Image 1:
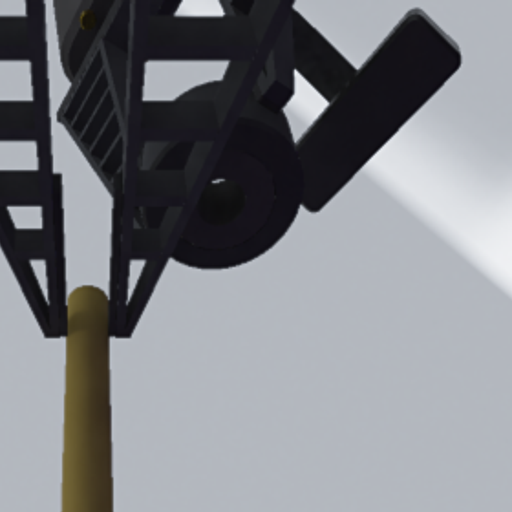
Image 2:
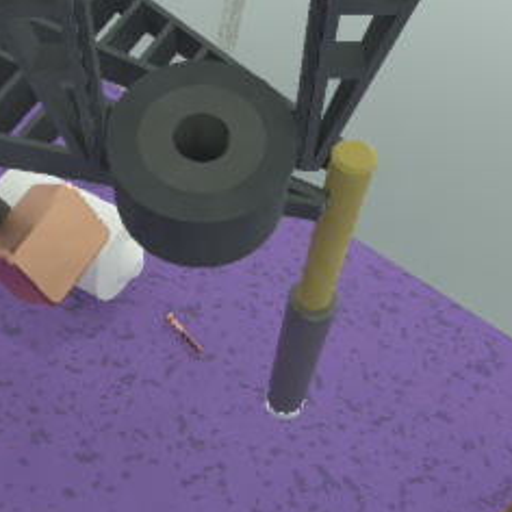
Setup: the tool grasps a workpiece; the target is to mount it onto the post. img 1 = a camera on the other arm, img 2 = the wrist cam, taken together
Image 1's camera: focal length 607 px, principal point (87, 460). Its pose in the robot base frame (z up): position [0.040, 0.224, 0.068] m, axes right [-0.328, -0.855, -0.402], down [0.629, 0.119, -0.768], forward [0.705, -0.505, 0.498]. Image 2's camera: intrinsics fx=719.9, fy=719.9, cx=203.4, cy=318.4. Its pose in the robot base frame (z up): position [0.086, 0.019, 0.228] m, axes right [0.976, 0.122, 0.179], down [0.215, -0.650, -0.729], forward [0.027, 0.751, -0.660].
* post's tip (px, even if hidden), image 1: (87, 298)
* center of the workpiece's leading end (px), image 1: (220, 203)
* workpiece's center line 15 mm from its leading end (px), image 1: (216, 166)
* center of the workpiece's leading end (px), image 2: (200, 193)
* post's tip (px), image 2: (354, 153)
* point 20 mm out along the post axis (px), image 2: (376, 79)
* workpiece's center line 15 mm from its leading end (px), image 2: (201, 146)
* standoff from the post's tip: 4 mm
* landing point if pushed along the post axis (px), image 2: (200, 206)
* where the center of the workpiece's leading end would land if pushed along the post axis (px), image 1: (223, 216)

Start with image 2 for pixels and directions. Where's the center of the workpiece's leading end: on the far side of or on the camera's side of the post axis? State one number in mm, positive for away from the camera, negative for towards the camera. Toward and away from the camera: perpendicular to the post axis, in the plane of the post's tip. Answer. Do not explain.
-18

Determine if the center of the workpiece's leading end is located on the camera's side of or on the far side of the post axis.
camera's side

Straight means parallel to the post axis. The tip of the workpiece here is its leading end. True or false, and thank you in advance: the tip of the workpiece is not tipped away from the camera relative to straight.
False

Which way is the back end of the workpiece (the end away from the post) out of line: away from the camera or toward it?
Toward it

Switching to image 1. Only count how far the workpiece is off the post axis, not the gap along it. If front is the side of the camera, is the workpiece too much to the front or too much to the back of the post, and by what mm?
Too much to the front, 16 mm.

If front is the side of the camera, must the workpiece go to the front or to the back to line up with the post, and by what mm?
To the back, 16 mm.
